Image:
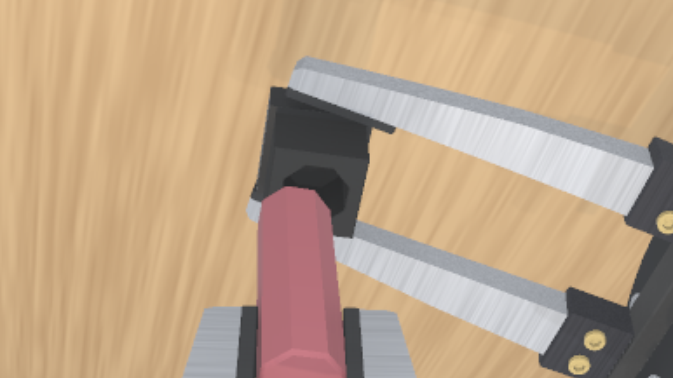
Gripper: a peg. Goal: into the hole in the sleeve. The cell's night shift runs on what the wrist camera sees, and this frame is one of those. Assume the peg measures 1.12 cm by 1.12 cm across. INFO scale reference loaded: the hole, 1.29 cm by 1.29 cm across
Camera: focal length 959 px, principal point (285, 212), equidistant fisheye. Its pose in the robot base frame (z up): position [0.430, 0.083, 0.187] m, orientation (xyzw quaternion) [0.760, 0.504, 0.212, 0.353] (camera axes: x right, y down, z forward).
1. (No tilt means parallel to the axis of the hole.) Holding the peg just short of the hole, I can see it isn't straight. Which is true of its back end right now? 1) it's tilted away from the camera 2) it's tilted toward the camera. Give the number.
2

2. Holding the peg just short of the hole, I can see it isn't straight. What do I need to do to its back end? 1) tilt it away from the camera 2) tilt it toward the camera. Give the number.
1

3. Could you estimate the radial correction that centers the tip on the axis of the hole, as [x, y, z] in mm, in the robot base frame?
[14.3, -1.9, 3.7]

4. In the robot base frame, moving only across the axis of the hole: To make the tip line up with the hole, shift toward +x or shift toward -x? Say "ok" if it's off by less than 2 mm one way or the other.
+x

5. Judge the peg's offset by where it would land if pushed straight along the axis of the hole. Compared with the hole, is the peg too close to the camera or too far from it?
Too close

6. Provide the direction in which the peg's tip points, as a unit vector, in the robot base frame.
[0.25, -0.17, -0.95]

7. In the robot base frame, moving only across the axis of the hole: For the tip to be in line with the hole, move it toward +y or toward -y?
-y

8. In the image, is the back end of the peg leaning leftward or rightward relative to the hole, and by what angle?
Rightward, 2°

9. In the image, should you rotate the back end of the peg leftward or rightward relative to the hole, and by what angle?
Leftward, 2°

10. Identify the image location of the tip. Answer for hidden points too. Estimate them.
(293, 215)

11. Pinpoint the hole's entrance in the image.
(314, 195)

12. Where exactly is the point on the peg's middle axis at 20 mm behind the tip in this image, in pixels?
(297, 286)

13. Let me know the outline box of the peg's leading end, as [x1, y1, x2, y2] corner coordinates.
[262, 188, 325, 241]

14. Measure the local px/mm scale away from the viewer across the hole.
4.3

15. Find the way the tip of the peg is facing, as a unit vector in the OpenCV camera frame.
[-0.02, -0.52, 0.86]

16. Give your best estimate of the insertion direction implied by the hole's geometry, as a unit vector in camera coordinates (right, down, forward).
[0.02, -0.55, 0.84]

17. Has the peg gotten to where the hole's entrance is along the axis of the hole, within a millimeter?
No

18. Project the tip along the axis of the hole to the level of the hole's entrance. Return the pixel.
(295, 131)

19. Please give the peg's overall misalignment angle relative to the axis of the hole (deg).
3°
